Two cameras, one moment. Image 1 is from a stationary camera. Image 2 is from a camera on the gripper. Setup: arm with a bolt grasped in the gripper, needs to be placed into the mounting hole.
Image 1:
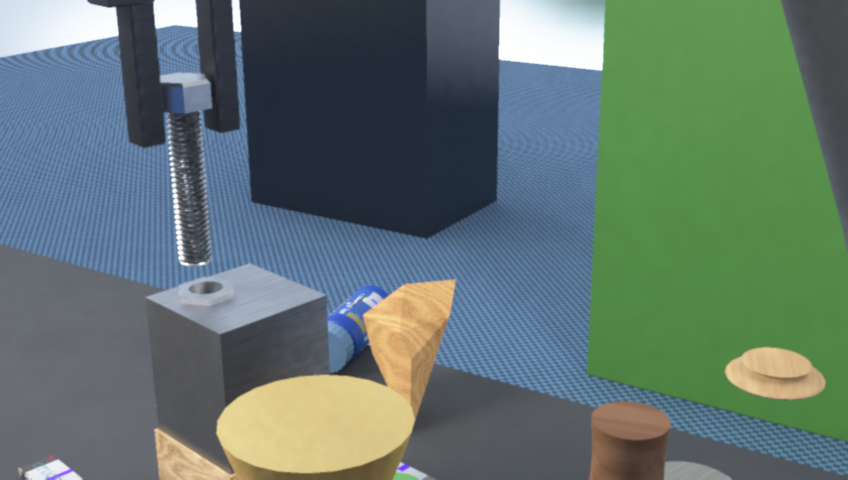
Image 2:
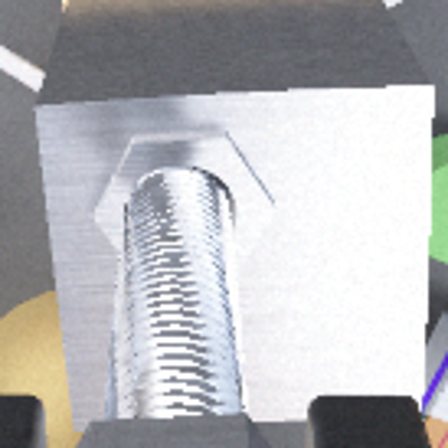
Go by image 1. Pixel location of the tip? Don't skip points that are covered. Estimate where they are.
(195, 261)
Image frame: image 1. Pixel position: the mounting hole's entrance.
(206, 287)
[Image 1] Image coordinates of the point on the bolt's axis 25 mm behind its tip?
(191, 211)
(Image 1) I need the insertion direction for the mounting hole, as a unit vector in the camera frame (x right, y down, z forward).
[0.01, 0.94, 0.34]
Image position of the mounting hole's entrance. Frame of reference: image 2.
(184, 214)
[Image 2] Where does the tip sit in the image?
(176, 213)
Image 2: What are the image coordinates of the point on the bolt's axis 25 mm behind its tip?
(176, 289)
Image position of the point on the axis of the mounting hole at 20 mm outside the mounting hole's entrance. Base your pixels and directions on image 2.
(185, 269)
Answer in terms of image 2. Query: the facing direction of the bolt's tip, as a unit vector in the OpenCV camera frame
[0.00, -0.59, 0.81]
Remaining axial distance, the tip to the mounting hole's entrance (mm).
12.5 mm
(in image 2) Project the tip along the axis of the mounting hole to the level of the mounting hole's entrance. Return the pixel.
(176, 182)
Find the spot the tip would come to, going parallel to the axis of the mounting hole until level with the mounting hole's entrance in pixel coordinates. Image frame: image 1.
(197, 285)
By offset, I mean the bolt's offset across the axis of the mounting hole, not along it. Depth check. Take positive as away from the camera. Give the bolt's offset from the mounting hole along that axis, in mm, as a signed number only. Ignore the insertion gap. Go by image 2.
-5.5
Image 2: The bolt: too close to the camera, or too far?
Too close
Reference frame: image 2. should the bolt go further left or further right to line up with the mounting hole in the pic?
further right
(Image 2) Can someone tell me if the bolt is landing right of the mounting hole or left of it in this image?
It's landing left of it.
